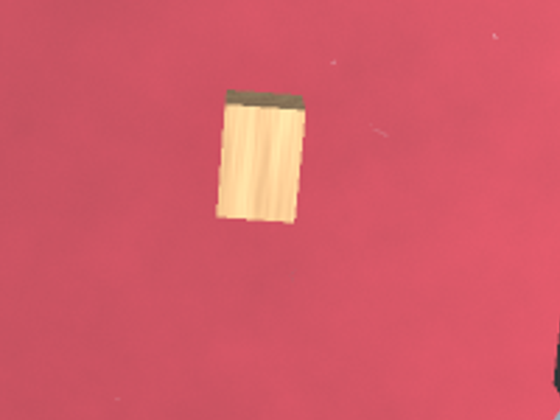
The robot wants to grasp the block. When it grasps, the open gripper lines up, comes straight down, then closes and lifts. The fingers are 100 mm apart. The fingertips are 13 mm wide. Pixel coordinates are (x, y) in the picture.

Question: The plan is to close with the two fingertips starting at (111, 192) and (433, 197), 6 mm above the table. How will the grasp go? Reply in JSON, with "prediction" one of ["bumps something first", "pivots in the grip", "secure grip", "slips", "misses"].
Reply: {"prediction": "secure grip"}
